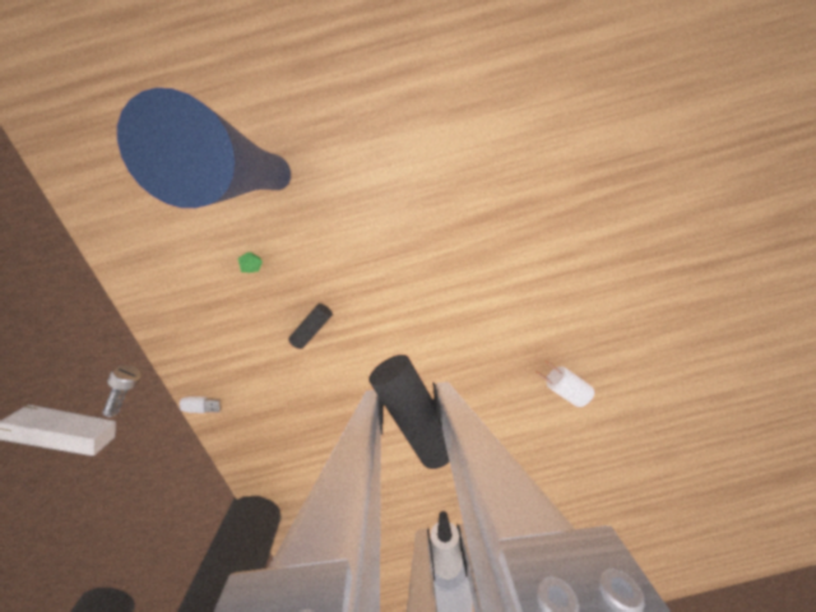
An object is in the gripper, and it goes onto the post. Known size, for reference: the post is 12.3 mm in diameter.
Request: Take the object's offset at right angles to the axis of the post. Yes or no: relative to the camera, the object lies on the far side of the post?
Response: Yes

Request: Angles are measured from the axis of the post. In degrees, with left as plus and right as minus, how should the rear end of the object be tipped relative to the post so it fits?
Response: -22°

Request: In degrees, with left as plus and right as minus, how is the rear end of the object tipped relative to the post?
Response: +22°

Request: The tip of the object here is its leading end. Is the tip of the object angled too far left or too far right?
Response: Too far right

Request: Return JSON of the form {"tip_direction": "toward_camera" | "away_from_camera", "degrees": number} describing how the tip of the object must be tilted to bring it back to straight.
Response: {"tip_direction": "toward_camera", "degrees": 2}

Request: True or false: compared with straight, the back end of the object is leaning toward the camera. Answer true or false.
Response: true
